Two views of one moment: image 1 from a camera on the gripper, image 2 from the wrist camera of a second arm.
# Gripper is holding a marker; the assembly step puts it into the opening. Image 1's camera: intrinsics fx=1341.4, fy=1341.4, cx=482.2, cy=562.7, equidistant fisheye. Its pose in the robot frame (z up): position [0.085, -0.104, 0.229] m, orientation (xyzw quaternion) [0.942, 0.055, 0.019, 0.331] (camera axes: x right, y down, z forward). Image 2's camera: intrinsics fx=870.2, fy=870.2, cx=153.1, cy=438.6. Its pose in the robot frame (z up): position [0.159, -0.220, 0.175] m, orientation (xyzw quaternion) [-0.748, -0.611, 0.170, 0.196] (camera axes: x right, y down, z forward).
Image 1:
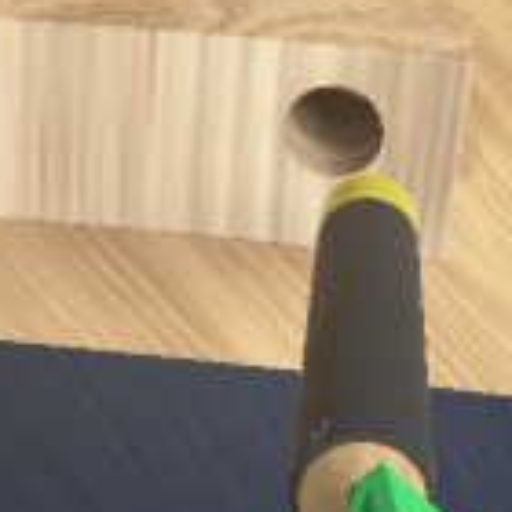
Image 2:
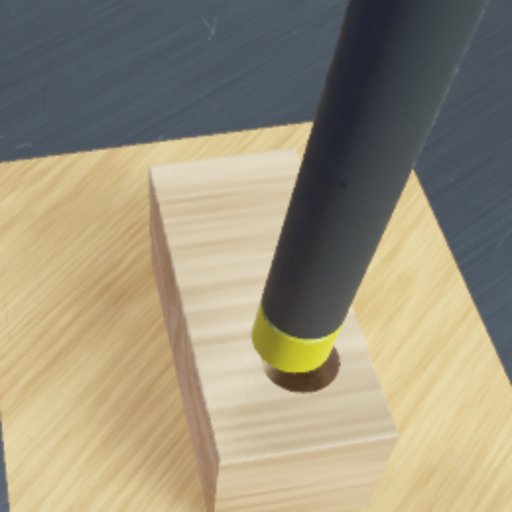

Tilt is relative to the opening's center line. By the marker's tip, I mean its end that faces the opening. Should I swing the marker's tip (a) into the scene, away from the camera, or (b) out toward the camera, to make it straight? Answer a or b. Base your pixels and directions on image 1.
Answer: b
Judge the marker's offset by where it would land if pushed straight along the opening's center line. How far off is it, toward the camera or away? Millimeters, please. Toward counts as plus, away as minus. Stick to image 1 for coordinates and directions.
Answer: -5 mm
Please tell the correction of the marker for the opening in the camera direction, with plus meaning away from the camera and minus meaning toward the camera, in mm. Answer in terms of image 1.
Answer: -5 mm
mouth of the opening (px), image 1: [333, 132]
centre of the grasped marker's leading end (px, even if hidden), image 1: [368, 218]
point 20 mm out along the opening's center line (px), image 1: [318, 183]
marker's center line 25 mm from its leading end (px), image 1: [366, 287]
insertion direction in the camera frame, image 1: [0.00, -0.63, 0.78]
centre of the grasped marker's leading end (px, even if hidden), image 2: [290, 341]
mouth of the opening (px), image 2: [300, 360]
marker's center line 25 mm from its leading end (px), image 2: [327, 242]
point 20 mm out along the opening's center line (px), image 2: [315, 291]
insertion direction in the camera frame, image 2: [0.02, 0.50, 0.87]
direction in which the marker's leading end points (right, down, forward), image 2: [-0.07, 0.46, 0.88]
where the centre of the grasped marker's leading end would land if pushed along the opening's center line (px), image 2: [279, 396]
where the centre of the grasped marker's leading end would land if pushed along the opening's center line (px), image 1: [376, 173]
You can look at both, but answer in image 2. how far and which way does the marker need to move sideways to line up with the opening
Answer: 2 mm right
